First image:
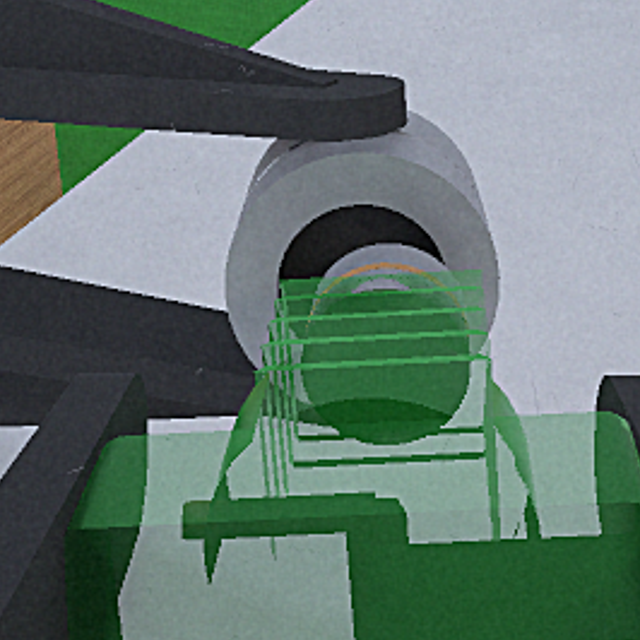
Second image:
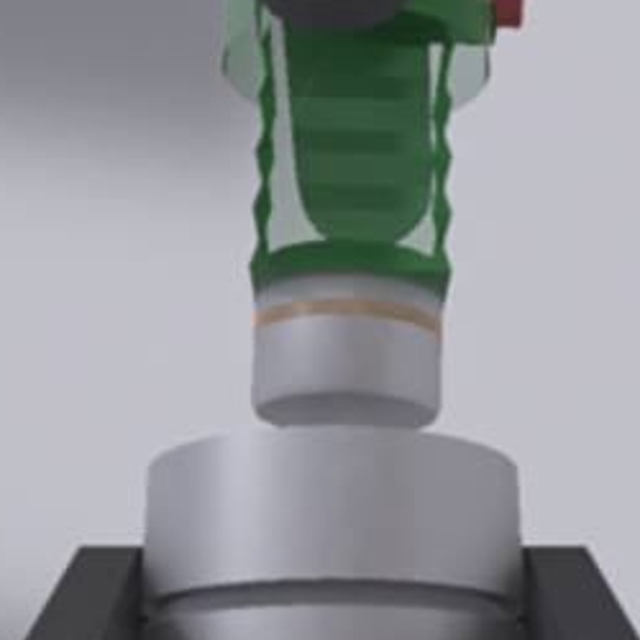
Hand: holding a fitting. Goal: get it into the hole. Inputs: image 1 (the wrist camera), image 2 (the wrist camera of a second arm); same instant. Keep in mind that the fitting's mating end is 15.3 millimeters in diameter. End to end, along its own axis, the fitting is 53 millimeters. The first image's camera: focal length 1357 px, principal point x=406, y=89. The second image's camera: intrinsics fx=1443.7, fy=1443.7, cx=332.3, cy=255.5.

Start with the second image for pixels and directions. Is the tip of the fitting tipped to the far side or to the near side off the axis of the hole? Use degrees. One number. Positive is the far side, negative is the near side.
3

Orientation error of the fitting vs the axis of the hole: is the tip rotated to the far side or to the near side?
far side

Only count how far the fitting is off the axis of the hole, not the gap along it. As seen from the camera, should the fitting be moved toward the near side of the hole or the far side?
near

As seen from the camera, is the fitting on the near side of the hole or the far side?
far

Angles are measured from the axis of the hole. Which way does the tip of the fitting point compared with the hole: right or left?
Left

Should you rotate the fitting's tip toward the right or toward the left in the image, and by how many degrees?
Toward the right, 2°
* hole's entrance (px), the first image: x=362, y=286
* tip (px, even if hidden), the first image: x=389, y=314
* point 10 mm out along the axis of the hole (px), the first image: x=362, y=322
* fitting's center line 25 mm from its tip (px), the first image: x=380, y=436
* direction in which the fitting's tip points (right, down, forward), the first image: [0.02, -0.23, 0.97]
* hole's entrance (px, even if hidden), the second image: x=332, y=476
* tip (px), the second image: x=345, y=415
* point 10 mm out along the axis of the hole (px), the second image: x=332, y=353
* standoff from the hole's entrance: 6 mm
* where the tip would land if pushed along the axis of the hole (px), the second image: x=346, y=485
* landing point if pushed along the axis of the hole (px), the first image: x=388, y=294

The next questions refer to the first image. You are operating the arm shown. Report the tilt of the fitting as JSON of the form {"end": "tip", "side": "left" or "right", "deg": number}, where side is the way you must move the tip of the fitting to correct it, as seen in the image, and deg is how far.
{"end": "tip", "side": "left", "deg": 2}

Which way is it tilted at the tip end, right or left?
right
